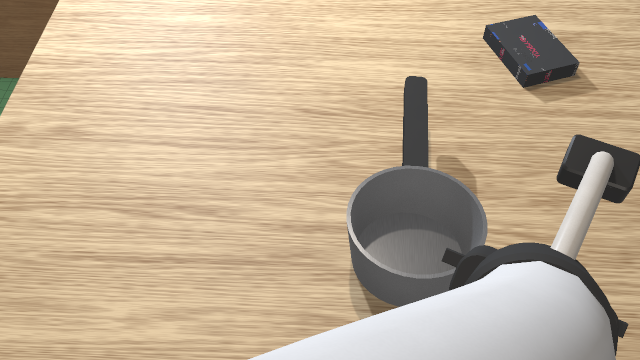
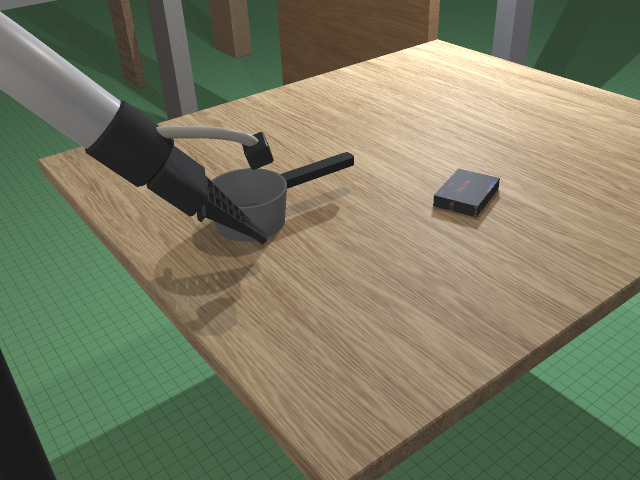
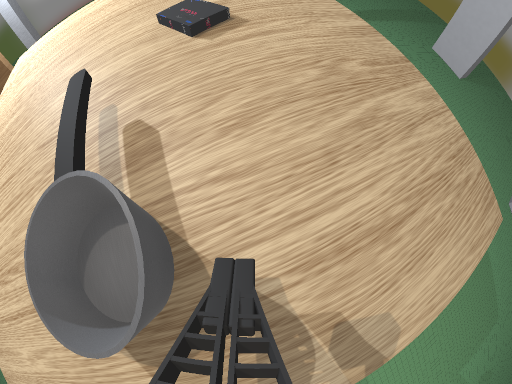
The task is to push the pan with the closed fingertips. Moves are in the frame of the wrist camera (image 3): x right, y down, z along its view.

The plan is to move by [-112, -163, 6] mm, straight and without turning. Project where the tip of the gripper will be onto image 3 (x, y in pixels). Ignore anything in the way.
[108, 43]

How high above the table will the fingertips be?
73 mm

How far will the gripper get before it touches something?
All the way
